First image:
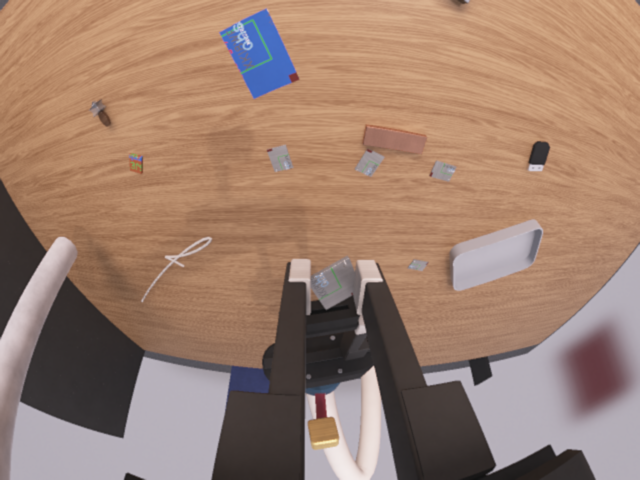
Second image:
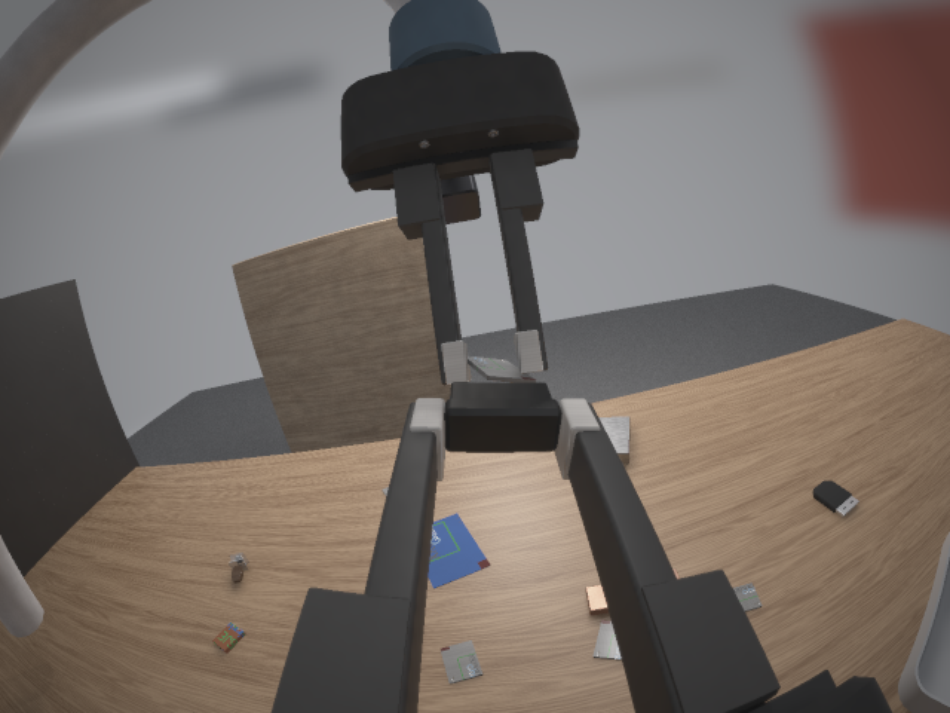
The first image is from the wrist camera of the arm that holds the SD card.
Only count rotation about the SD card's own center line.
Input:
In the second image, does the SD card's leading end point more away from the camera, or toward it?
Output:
Toward

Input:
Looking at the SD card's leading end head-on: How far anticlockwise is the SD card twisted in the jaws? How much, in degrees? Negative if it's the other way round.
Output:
-22

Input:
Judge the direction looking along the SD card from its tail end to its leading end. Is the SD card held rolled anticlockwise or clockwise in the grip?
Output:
Anticlockwise

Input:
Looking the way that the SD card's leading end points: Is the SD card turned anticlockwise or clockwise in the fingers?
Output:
Anticlockwise
